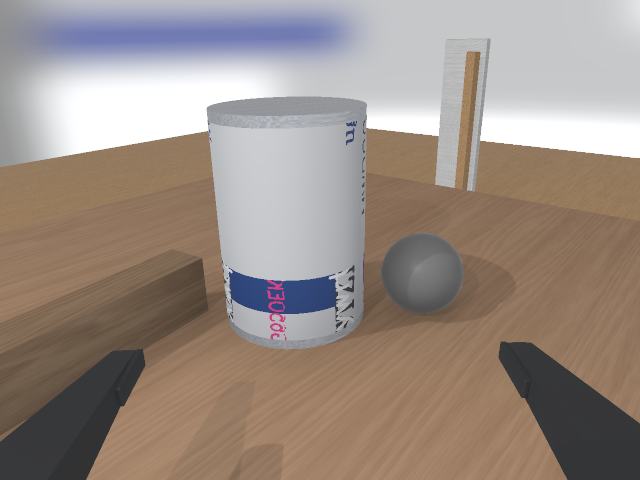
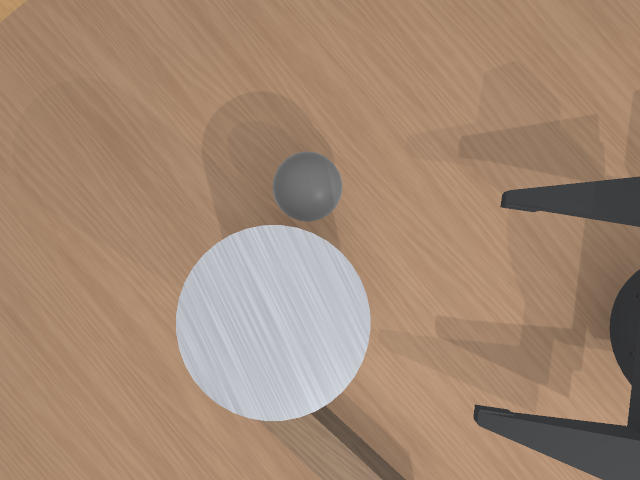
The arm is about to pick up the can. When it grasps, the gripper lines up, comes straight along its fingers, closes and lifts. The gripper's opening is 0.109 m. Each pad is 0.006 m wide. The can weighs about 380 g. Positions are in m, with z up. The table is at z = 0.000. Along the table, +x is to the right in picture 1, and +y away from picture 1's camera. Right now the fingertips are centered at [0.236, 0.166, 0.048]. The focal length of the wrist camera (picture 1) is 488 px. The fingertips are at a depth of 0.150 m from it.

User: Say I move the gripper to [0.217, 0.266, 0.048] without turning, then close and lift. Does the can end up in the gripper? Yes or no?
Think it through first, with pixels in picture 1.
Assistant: Open fingertips: [174, 237] and [393, 233]
Their height above the table: 0.048 m
Way in: clear.
The fingers overlap it by 0.028 m from their tips.
Width at the pads: 0.070 m
Once gripped, the pads press on it about 15° from head-on.
Weight: about 380 g
Center of mass: [291, 216]
The pads can hold that.
Answer: Yes
